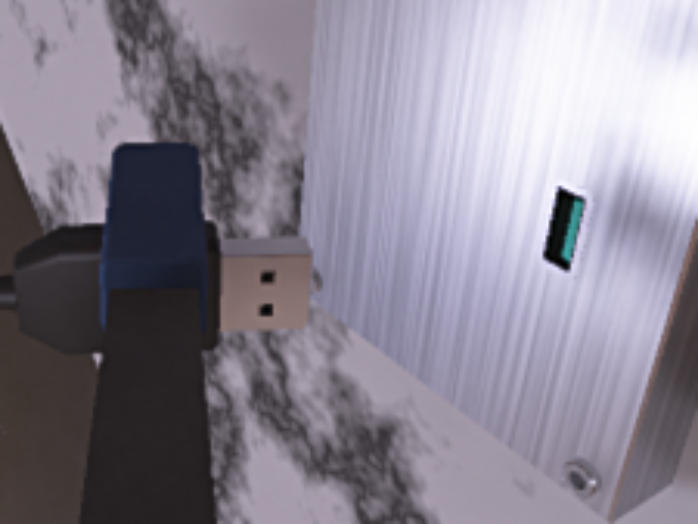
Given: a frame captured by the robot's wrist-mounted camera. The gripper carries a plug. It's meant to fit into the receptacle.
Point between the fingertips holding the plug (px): x=156, y=267
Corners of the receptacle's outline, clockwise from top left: x=557, y=184, x=586, y=198, x=569, y=273, x=541, y=258
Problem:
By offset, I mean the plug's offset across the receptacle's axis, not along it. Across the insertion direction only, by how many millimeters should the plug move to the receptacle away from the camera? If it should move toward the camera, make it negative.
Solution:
-8.2 mm
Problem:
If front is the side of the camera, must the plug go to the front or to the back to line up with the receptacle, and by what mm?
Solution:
To the front, 8.2 mm.
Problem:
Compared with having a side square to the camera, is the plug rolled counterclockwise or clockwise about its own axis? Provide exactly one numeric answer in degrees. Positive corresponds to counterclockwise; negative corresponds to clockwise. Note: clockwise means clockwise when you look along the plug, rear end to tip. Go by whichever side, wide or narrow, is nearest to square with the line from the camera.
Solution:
-35
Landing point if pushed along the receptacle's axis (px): x=505, y=206
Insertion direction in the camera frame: [0.84, -0.26, 0.47]
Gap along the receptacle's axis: 38.5 mm
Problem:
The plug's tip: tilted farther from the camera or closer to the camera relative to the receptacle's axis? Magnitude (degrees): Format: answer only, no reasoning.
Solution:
Closer, 22°
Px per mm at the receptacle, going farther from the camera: 5.5
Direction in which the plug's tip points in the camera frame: [1.00, -0.03, 0.04]
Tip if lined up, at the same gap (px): x=361, y=314
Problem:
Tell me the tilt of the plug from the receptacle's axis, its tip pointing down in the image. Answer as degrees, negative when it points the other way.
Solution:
+20
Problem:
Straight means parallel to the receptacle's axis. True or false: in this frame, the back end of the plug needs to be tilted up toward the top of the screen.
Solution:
False
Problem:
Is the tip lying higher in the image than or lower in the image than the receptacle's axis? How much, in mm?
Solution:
Higher, 6.3 mm
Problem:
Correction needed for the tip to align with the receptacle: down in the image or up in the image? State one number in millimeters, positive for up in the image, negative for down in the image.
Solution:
-6.3
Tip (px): x=307, y=282
